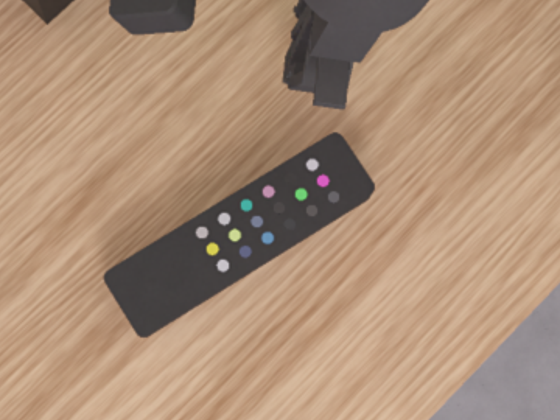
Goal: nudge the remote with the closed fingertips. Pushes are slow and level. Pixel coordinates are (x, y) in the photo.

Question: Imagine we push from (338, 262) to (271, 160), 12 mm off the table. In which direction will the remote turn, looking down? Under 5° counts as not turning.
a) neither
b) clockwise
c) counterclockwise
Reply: c
